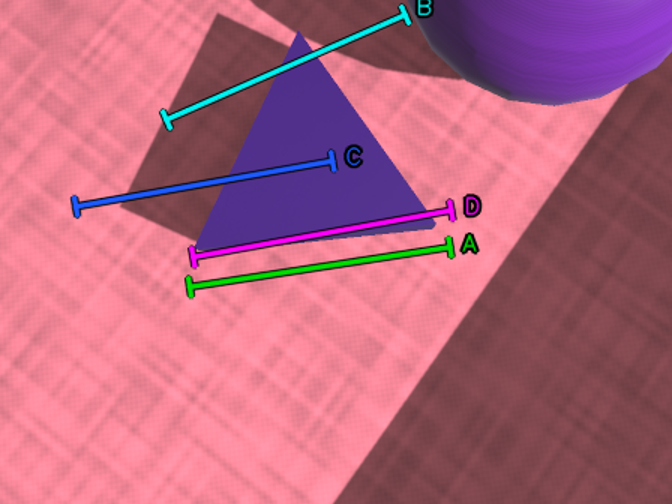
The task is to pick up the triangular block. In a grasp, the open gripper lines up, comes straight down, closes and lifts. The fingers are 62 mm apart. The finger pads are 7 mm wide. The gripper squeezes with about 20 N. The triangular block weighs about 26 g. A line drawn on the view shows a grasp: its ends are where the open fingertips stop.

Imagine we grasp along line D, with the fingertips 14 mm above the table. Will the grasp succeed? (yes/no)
yes
